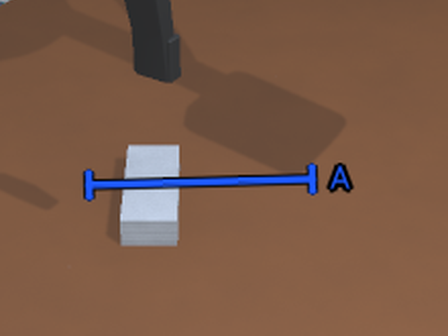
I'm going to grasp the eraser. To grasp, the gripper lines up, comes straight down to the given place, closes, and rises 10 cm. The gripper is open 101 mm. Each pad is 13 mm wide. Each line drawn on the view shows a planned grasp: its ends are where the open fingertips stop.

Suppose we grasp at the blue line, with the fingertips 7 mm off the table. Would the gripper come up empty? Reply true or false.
false
